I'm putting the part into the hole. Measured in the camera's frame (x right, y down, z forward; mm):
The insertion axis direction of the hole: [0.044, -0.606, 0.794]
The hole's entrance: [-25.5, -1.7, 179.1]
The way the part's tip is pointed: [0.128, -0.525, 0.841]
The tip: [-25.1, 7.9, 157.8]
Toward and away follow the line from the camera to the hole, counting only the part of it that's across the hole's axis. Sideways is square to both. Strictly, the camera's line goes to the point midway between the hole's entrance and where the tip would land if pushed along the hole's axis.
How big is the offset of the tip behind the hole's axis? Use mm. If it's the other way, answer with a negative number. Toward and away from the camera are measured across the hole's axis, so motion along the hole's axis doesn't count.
-5.5
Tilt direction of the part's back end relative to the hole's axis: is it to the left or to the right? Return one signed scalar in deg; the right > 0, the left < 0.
-6
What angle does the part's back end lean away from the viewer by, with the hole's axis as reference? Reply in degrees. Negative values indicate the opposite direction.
-4
